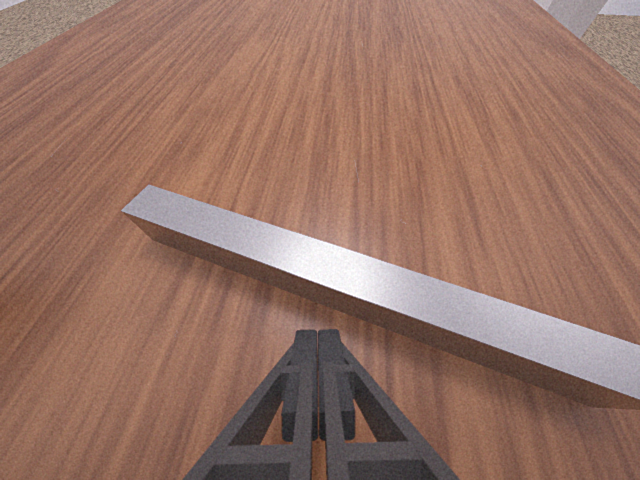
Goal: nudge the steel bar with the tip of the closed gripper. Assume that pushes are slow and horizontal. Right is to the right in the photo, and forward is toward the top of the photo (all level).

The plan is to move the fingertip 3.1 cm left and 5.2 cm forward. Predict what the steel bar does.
It slides, and turns clockwise by about 10° (seen from above).

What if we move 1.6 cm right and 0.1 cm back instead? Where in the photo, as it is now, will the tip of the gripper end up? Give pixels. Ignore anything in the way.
(357, 341)
